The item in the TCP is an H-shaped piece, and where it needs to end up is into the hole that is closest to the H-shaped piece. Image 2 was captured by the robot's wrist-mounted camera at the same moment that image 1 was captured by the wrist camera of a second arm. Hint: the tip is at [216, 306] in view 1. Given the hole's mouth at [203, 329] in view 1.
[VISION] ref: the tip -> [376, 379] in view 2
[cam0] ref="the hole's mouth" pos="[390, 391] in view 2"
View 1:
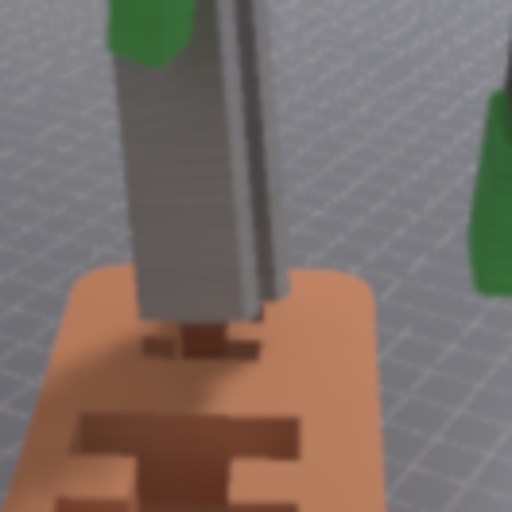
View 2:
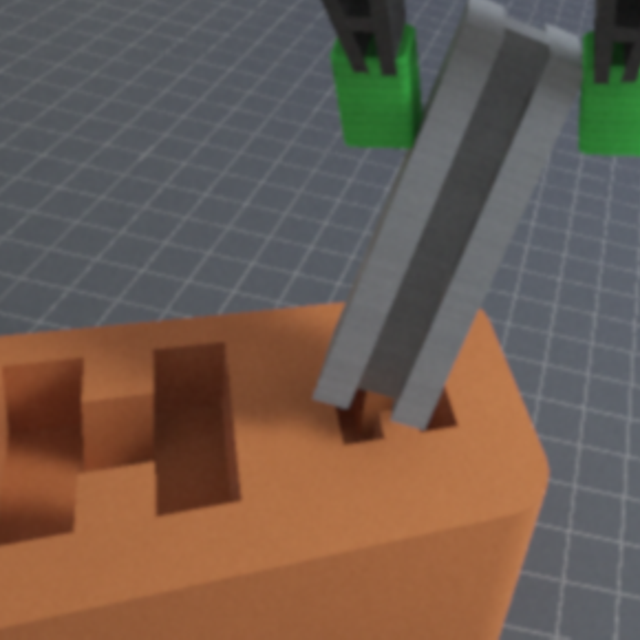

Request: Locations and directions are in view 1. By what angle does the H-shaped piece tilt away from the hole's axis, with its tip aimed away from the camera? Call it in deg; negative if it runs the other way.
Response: -15
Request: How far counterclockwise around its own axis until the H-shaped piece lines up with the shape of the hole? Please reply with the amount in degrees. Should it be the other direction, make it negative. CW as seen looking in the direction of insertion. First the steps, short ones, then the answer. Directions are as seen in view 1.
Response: Across its tip, its midline runs from [165, 305] to [268, 307]
Matched to the hole, that would run from [159, 310] to [273, 302]
So it's rolled about 21° clockwise
=> 21
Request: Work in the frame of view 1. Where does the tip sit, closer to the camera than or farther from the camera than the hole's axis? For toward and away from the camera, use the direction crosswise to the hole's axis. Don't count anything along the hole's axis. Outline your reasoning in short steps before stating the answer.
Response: View 1: tip at [216, 306], hole at [203, 329]
View 2: tip at [376, 379], hole at [390, 391]
Let g be the gap along the axis, d the offset away from view 1's camera, and s the offset to the right in view 1
s ≈ 2.1 mm
In view 1 it looks 3.5 mm out along the axis: 0.87 g + 0.49 d = 3.5
In view 2 it looks -2.6 mm across the axis (right is positive): 0.92 d + 0.4 s = -2.6
Solving: g = 6.1 mm, d = -3.7 mm
=> closer
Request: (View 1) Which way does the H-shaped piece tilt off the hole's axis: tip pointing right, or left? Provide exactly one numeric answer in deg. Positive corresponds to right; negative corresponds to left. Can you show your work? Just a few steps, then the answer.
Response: Tip at [216, 306]
30 mm back along its center line: [199, 114]
If it were straight, that would be at [216, 126]
The difference has a component of 17.0 px left
At about 6.67 px/mm, that's 17.0 / 6.67 = 2.5 mm
Its top leans asin(2.5 / 30) = 5° that way, so its tip points right
=> 5
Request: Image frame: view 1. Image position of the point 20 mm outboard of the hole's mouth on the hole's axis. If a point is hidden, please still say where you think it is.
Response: [202, 215]
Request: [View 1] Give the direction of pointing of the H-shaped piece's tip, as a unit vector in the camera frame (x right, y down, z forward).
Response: [0.07, 0.98, 0.19]
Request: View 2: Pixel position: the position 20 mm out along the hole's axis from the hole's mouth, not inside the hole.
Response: [406, 304]
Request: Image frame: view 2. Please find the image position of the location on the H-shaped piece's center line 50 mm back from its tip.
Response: [490, 114]
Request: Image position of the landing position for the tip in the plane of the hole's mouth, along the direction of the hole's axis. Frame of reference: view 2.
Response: [372, 405]
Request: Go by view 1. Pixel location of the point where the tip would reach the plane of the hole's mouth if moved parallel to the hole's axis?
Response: [216, 340]
